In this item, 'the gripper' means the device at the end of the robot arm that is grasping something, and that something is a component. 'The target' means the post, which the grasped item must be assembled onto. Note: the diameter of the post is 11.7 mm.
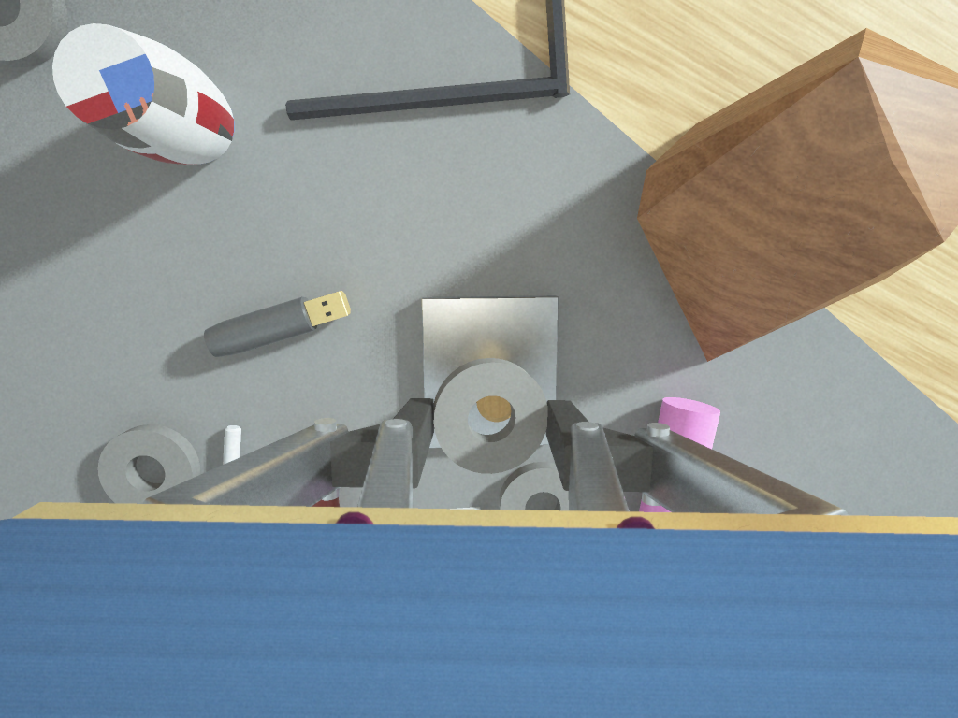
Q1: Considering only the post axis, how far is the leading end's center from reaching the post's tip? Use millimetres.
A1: 4 mm
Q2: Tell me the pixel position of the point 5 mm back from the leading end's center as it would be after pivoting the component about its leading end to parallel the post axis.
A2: (489, 417)
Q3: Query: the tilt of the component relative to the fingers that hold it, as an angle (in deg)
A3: 9
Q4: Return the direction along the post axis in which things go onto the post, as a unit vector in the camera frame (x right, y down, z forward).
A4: [-0.05, -0.20, 0.98]
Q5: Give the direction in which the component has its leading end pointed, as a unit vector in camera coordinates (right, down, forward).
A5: [-0.14, -0.19, 0.97]
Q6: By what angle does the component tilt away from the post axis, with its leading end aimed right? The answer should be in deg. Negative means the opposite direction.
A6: -5
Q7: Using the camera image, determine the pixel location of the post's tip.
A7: (497, 404)
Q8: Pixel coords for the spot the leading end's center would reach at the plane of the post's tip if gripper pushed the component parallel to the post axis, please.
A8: (487, 408)
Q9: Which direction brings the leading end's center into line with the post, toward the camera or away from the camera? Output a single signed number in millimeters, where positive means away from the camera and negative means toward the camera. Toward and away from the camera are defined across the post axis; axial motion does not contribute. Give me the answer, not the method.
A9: 0
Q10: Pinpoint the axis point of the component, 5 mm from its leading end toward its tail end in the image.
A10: (491, 417)
